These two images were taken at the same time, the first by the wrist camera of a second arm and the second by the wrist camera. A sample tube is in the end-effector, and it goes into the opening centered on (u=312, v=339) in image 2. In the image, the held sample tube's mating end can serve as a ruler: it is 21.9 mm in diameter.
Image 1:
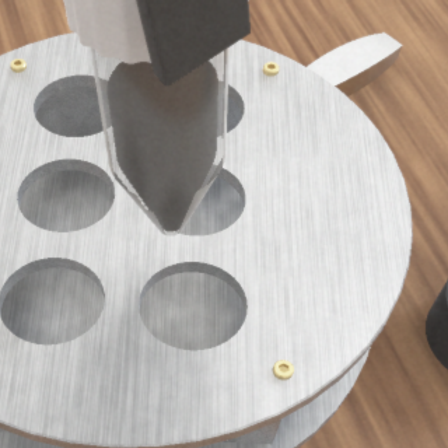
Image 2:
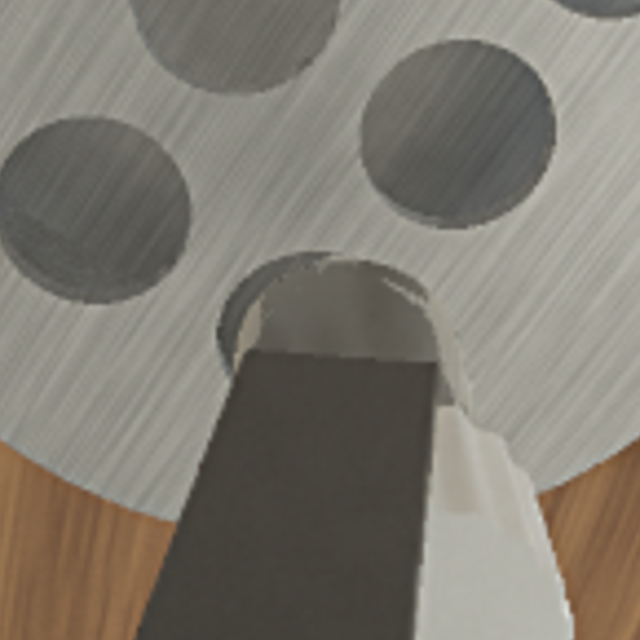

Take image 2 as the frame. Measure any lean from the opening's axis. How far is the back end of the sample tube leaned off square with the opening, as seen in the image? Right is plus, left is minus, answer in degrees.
-4°
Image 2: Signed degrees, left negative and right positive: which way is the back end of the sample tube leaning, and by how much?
-4°
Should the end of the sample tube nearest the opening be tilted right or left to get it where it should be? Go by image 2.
left
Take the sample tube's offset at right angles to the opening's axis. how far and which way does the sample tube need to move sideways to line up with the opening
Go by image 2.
4.6 mm left
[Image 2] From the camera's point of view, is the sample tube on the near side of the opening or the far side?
The near side.
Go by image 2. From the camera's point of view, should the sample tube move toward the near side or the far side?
Toward the far side.
